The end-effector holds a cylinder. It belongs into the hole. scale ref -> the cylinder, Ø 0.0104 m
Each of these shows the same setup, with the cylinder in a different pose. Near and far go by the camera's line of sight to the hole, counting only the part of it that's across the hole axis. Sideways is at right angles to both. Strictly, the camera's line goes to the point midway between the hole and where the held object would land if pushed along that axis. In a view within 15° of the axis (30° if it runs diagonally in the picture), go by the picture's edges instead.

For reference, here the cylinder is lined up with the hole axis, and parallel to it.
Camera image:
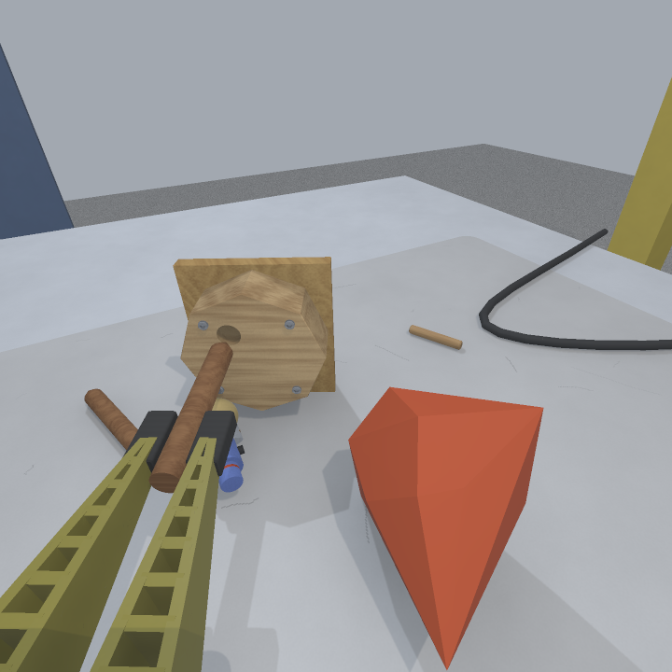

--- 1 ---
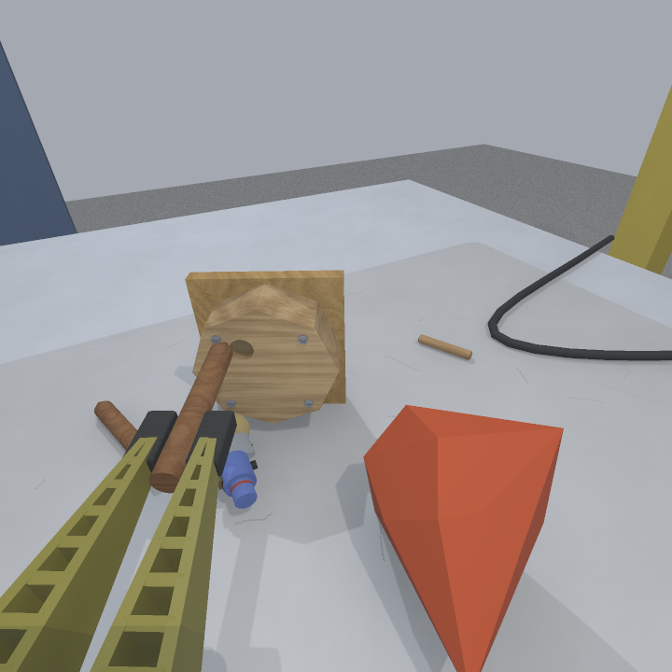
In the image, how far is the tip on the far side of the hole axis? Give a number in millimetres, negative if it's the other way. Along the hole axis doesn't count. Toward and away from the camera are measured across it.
-1.9
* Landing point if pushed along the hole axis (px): (226, 340)
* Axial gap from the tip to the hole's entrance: 2.6 mm

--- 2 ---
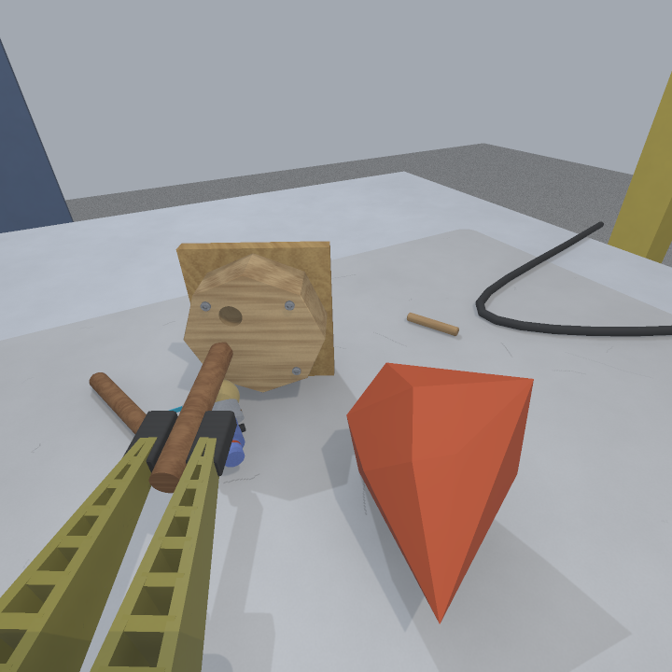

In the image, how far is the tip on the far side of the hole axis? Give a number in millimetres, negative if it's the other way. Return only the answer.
+3.5
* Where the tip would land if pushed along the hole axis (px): (233, 323)
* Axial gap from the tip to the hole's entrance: 17.1 mm

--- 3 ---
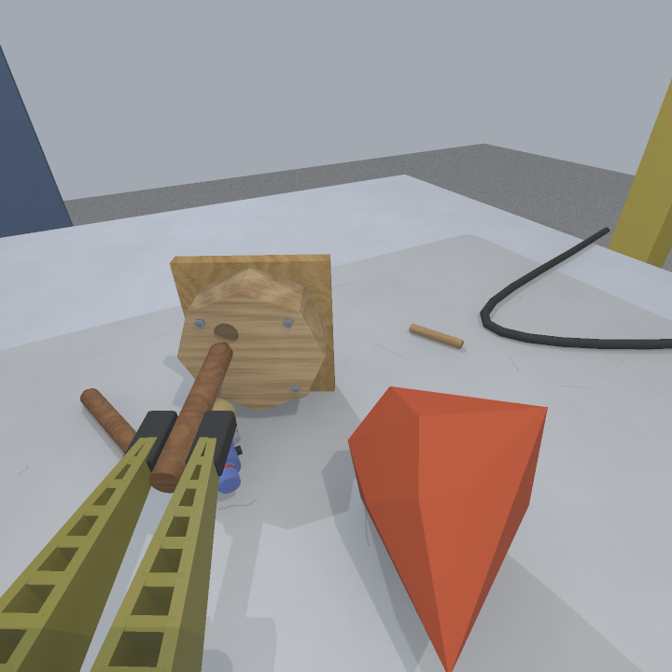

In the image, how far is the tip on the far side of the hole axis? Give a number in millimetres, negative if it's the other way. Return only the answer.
+2.1
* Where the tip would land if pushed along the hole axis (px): (227, 338)
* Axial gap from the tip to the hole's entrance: 4.8 mm

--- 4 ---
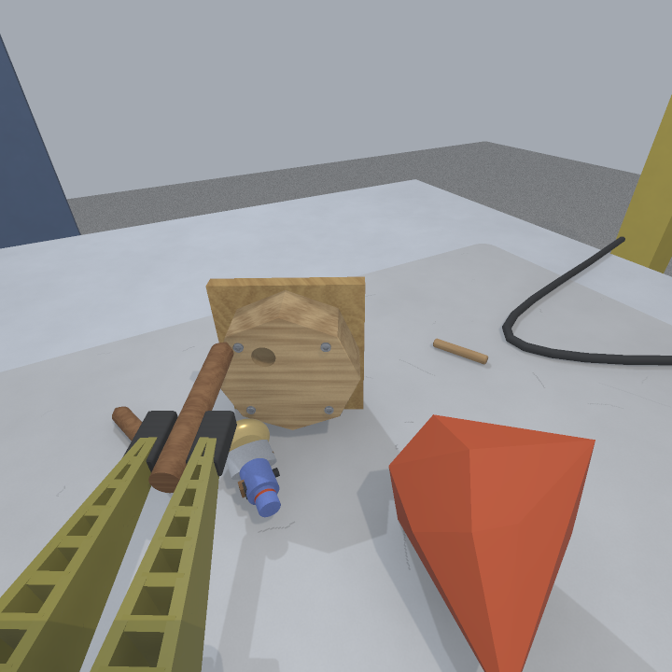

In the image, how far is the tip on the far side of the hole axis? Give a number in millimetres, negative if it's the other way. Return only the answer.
-0.7
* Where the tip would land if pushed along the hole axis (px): (225, 343)
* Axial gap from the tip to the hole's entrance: 0.2 mm

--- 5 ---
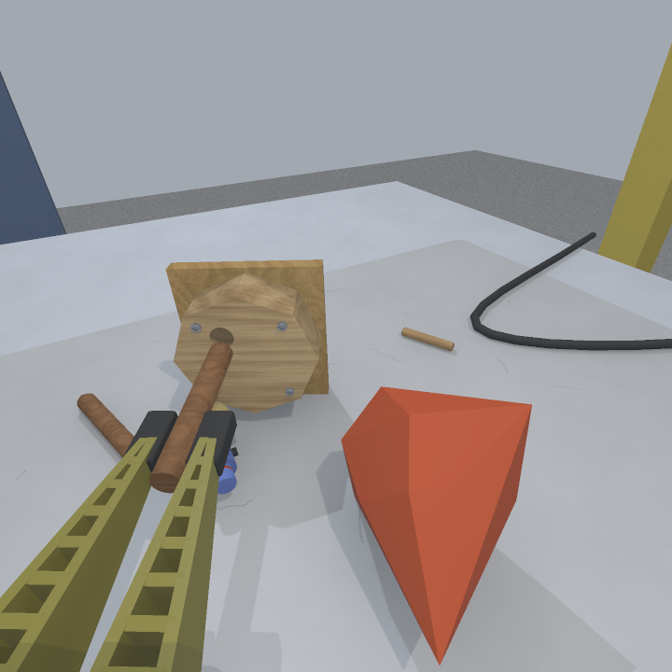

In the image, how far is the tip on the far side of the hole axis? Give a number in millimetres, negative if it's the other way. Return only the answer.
-3.0
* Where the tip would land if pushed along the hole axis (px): (228, 335)
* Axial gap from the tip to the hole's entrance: 7.4 mm

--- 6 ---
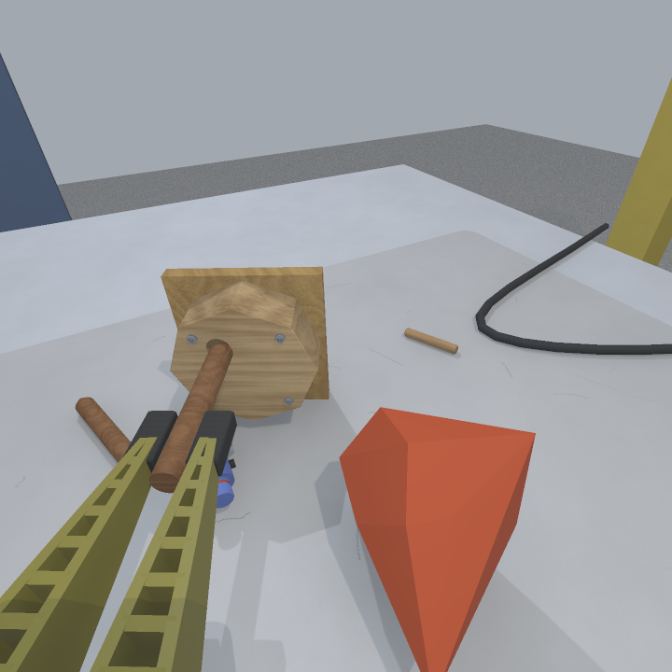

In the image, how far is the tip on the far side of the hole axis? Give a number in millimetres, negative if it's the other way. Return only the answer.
-4.5
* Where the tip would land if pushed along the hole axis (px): (225, 343)
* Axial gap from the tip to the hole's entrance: 0.5 mm

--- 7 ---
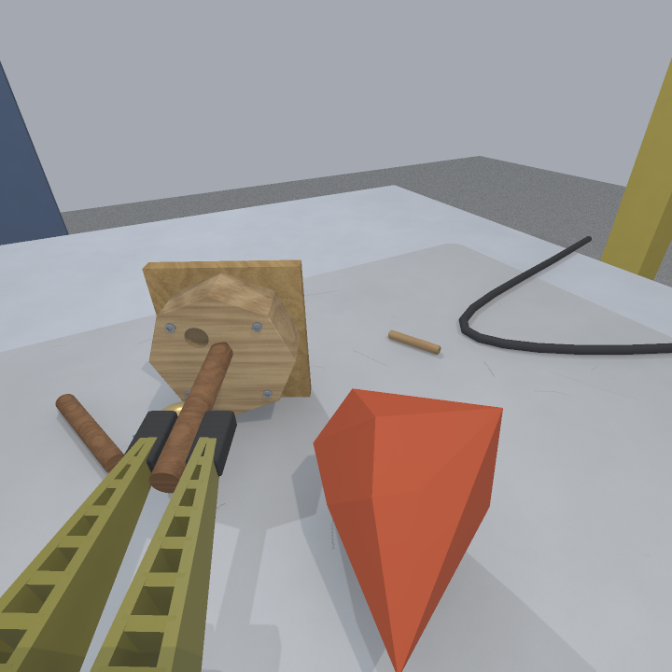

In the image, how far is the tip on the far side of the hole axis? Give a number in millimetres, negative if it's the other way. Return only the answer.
-7.6
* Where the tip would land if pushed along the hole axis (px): (227, 338)
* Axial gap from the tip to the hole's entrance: 4.8 mm
